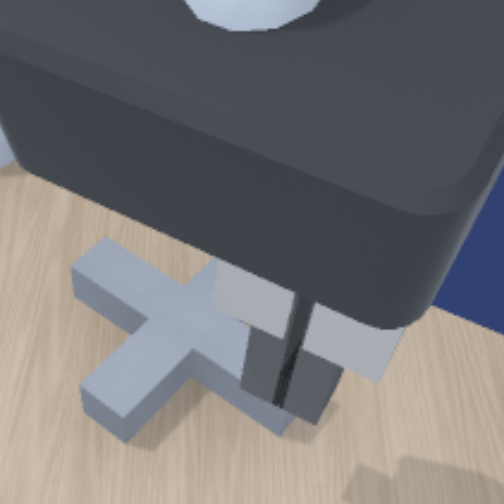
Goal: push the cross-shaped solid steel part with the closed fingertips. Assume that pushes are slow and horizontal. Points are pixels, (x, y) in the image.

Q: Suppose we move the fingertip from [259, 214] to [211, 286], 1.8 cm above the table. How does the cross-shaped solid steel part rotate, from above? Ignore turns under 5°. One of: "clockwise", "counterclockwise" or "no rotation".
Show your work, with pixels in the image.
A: In the image, it goes mostly down.
The center of mass is at [187, 331]. Projected to the push's height, it's at [188, 321].
The push's line passes through the center of mass.
Pushing down, through the center of mass, slides it with almost no turn.
Answer: no rotation
